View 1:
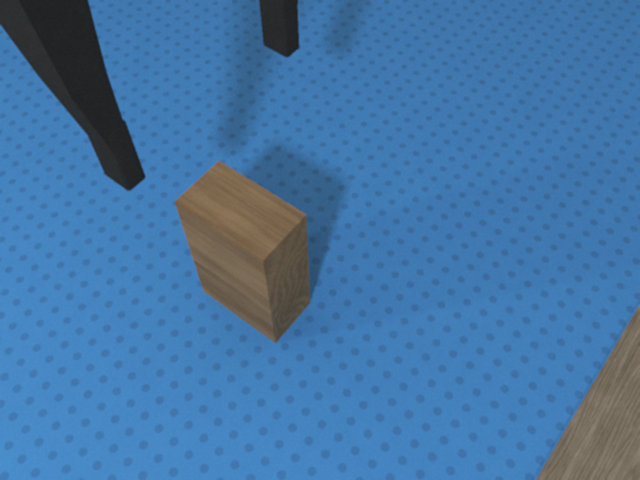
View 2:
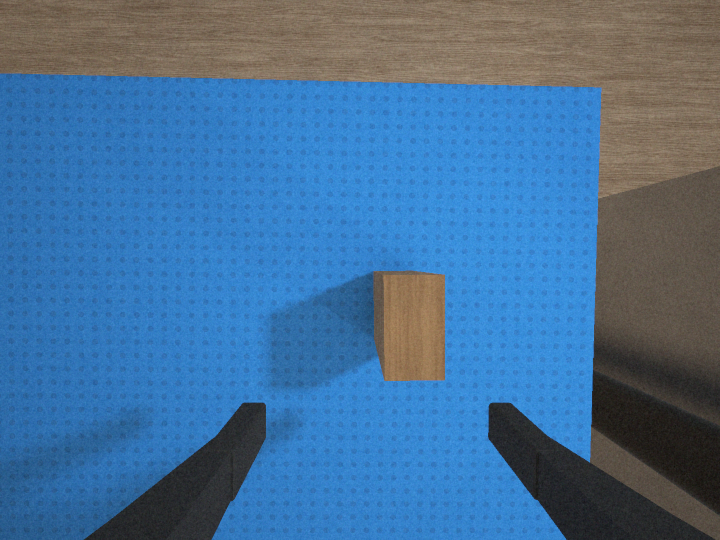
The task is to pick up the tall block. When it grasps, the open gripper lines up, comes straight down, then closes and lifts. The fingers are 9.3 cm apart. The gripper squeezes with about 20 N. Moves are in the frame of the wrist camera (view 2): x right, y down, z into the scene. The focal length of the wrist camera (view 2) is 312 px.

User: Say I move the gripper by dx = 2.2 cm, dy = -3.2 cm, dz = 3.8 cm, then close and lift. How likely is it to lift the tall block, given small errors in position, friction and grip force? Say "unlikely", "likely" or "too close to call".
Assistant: likely

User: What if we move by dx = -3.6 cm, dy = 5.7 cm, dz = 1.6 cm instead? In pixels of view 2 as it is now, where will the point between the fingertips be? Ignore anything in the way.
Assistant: [298, 526]

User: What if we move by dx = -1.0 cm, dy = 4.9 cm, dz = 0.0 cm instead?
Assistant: [354, 537]

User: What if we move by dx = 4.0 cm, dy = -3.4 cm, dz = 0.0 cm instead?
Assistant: [472, 339]
